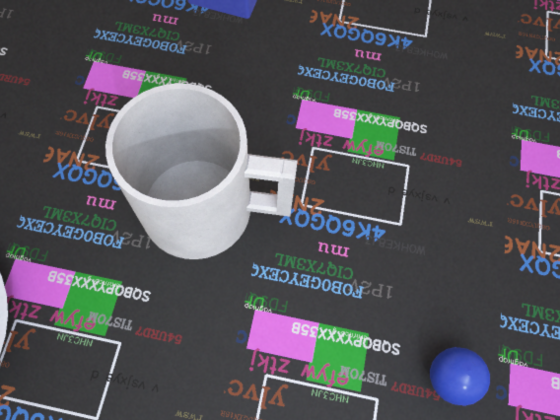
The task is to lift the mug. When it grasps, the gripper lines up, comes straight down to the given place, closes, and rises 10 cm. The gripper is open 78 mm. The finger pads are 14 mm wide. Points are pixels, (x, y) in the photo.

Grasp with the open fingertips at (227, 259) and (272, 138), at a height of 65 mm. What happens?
It's held firmly, and lifts cleanly.
